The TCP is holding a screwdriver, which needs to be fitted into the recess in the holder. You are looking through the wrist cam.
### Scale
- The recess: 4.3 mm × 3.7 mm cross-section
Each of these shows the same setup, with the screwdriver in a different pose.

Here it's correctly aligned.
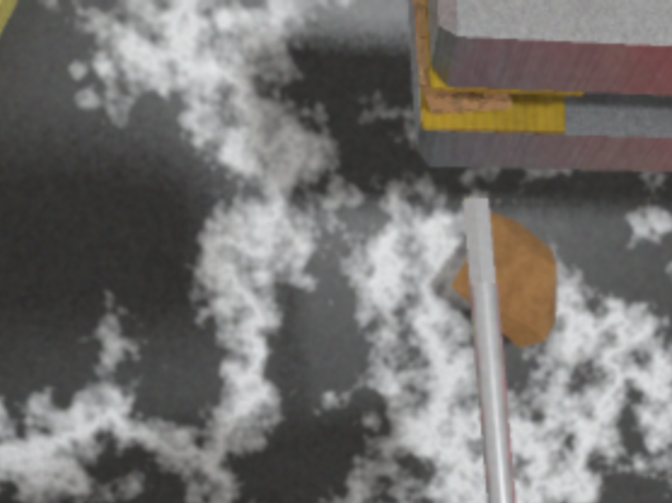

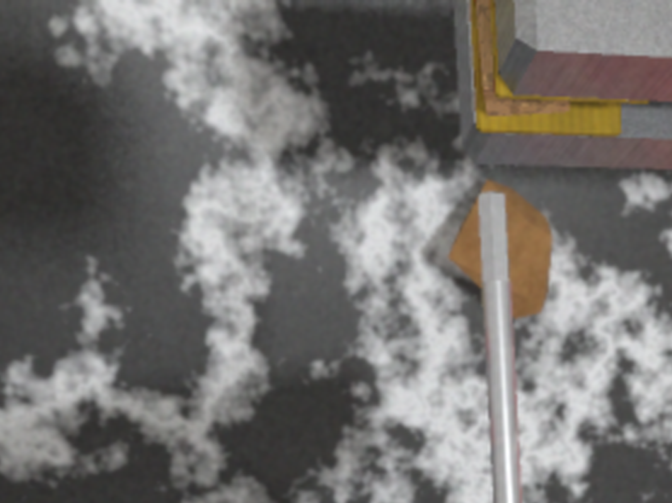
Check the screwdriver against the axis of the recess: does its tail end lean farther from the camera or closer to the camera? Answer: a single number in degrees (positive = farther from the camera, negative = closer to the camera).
+1.3

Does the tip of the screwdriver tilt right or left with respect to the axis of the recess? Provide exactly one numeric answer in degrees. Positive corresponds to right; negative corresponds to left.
+1.9

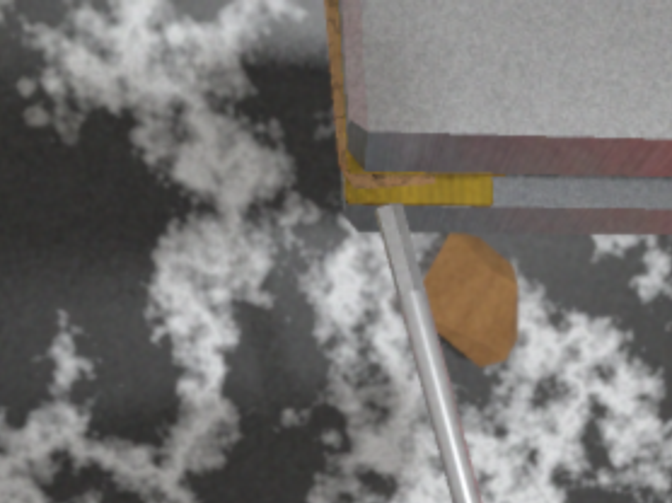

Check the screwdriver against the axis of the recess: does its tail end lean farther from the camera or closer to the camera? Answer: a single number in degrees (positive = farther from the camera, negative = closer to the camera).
+2.7

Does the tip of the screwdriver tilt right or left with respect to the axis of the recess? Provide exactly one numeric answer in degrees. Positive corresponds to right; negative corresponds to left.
-10.1

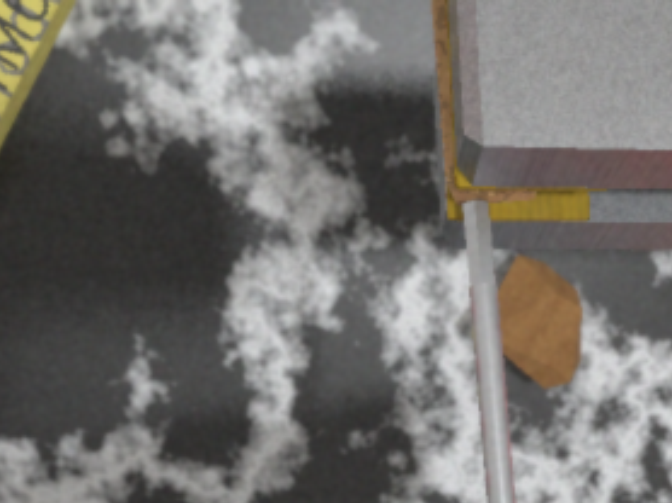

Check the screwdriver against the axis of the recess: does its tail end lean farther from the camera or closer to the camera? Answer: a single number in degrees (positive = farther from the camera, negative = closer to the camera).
-2.1

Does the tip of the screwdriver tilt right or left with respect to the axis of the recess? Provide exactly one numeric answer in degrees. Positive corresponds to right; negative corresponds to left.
-0.1

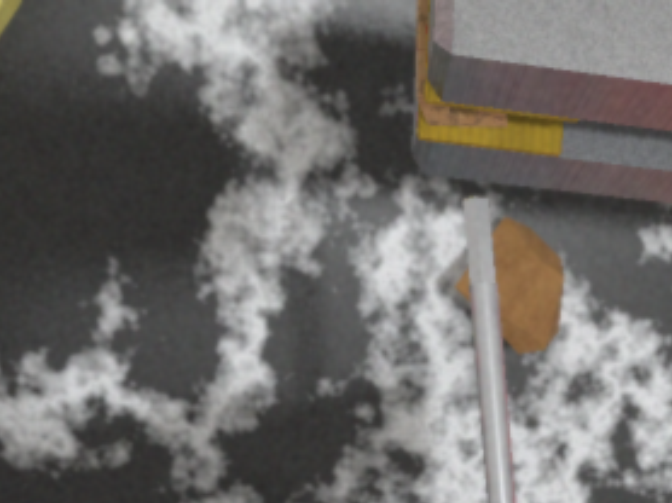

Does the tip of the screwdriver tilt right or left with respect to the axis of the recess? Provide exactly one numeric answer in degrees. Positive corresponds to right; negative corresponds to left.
-5.4

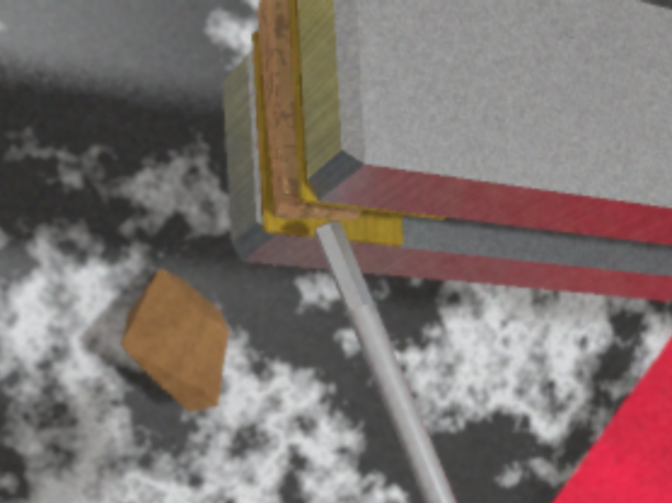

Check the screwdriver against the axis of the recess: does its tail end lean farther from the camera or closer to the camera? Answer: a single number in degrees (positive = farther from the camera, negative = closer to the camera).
+0.4

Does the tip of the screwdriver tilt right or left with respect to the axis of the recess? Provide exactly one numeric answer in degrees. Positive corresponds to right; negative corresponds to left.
-17.6

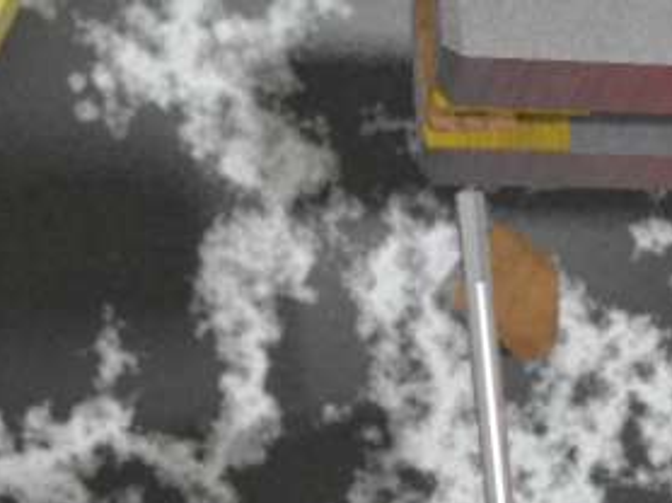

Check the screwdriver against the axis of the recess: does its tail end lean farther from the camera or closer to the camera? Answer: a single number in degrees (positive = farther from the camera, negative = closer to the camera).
+7.8

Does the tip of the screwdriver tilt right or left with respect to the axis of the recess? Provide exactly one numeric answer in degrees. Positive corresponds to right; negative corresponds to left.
-0.8
